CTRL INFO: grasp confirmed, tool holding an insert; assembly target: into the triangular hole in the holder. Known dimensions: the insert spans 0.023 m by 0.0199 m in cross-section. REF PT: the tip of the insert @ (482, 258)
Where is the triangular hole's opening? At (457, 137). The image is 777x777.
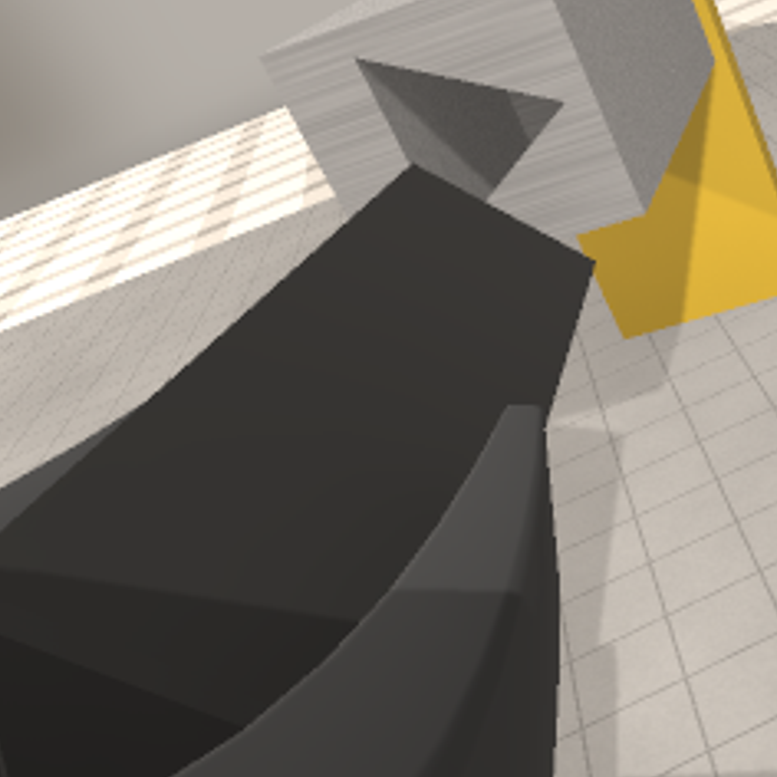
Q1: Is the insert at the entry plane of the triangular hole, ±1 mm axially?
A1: No

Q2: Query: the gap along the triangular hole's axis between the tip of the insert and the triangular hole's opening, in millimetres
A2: 11.5

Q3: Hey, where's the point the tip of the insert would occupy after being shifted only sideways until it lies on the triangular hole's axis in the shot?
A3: (425, 169)

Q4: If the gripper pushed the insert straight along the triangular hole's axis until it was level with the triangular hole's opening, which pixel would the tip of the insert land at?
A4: (508, 221)

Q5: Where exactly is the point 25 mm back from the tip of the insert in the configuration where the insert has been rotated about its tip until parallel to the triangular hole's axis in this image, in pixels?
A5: (407, 362)

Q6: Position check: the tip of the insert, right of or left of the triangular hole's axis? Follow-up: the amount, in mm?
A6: 4.9 mm right

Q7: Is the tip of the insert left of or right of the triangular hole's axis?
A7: Right

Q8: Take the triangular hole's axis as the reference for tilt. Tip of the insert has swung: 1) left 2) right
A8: 1

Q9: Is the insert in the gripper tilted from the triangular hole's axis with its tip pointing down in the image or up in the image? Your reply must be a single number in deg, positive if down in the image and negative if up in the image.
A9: +7

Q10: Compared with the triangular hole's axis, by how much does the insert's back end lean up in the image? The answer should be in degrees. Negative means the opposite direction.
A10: +7

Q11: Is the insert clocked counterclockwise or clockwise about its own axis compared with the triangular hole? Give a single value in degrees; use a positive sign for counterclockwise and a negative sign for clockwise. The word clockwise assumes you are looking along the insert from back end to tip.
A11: -20

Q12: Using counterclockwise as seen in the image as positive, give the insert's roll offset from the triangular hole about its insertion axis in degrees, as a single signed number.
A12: -20

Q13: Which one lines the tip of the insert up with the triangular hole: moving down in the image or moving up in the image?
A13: Up
